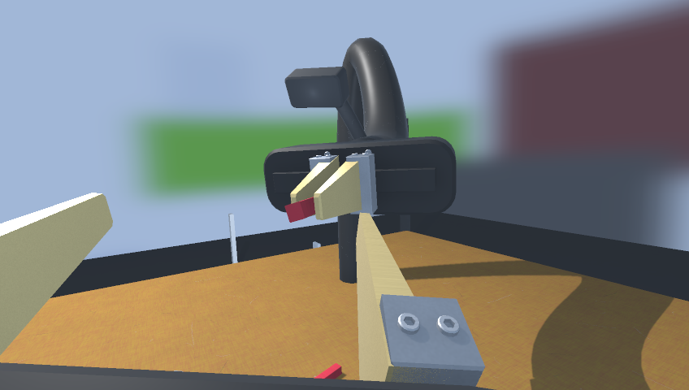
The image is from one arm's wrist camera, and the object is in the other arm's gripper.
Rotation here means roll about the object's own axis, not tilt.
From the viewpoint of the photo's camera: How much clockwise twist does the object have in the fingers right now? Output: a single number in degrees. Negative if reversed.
-15
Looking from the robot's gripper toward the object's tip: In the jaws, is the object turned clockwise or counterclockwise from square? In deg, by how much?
15° clockwise
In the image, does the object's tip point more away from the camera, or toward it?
toward
